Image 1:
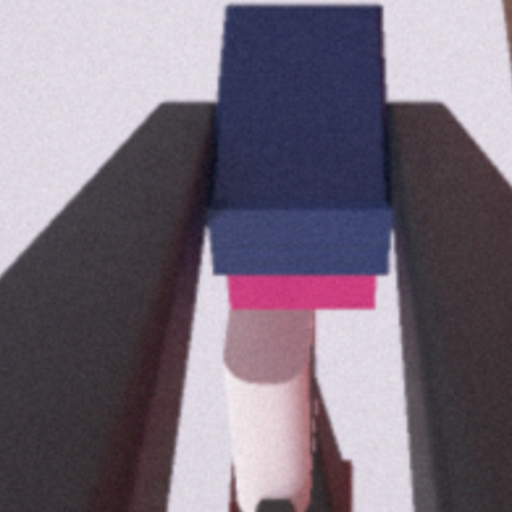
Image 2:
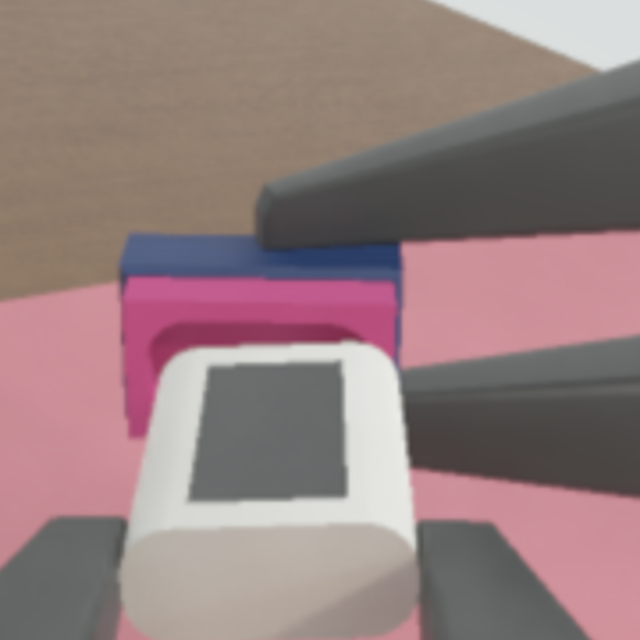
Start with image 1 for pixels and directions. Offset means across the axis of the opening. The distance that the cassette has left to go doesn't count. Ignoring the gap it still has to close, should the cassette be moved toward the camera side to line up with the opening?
No
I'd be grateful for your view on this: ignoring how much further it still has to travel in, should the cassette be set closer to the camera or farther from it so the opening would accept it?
farther
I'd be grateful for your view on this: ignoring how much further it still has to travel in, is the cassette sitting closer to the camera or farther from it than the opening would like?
closer
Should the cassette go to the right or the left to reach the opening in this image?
The right
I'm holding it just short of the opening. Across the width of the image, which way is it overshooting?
To the left.
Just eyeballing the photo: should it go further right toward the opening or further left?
It should go further right.
